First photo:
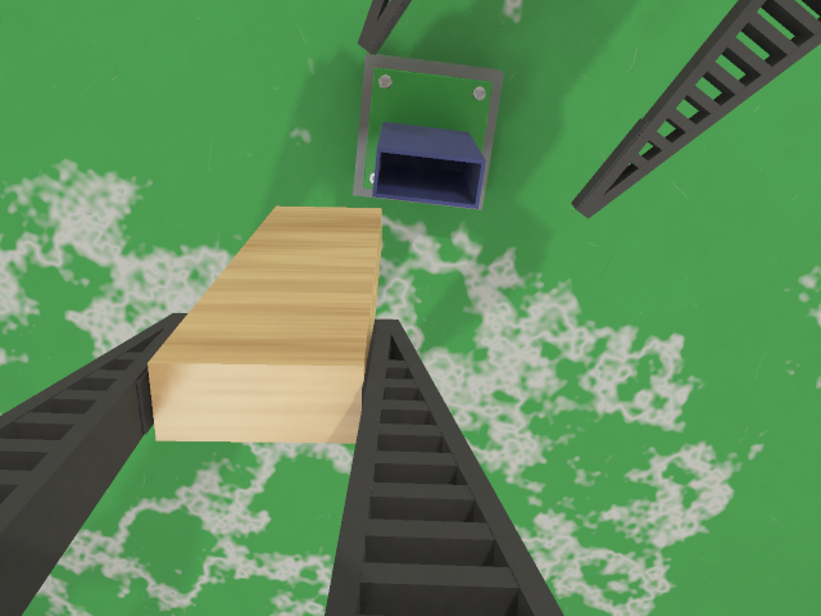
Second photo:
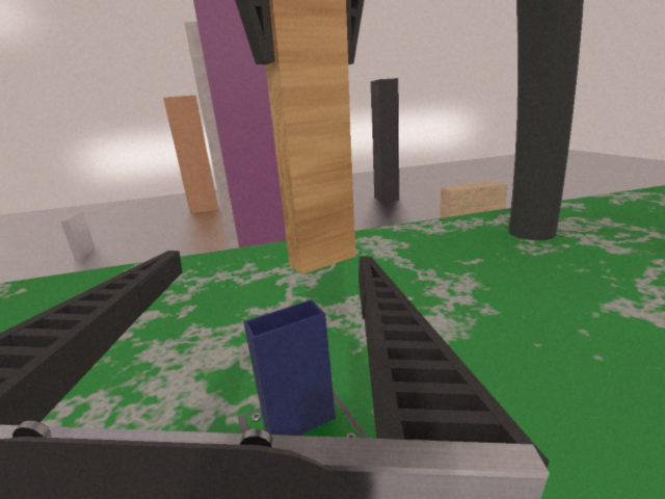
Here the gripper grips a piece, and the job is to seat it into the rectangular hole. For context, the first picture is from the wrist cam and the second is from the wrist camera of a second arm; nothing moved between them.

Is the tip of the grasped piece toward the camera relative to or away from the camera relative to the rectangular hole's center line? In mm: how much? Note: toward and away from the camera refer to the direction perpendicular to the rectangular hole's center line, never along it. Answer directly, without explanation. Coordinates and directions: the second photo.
Away, 28 mm

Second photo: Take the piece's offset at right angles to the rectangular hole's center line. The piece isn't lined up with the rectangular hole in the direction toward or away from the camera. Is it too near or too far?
Too far

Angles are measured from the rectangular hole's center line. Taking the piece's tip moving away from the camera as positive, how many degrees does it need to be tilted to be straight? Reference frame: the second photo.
-2°

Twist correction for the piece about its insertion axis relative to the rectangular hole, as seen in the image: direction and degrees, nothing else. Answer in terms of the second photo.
clockwise 5°

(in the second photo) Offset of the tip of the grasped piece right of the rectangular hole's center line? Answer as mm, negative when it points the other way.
25

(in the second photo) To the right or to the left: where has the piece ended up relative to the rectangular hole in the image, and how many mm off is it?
To the right, 25 mm

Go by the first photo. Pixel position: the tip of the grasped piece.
(329, 228)

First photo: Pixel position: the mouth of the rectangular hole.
(428, 178)

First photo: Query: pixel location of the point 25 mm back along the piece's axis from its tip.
(321, 246)

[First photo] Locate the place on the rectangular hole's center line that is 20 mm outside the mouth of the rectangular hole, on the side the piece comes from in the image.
(430, 190)

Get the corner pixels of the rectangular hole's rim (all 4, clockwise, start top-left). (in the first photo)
(380, 151), (481, 163), (475, 204), (376, 193)

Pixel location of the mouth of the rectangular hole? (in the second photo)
(284, 317)

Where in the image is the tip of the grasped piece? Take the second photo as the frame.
(323, 260)

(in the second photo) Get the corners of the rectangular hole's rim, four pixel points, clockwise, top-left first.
(246, 321), (310, 301), (321, 313), (254, 336)

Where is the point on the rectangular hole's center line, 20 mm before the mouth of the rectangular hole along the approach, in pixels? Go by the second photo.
(279, 283)

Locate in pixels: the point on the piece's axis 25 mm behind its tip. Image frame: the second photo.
(319, 220)

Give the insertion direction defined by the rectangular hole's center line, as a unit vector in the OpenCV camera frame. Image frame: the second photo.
[0.08, 0.93, 0.37]

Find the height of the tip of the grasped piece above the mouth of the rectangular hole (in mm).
18 mm

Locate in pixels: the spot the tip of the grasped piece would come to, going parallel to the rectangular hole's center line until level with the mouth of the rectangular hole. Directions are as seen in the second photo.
(325, 286)

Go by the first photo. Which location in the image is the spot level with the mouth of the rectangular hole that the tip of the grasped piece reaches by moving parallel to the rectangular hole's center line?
(333, 215)
